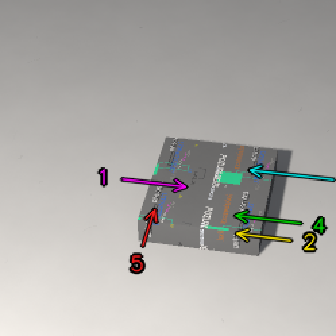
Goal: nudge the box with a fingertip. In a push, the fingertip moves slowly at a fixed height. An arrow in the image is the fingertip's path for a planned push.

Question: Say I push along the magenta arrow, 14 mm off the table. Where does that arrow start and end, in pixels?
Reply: From [122, 179] to [185, 186]

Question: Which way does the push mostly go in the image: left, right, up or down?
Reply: right

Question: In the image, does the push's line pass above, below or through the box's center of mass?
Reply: Through it

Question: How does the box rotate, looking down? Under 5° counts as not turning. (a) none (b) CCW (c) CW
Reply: a
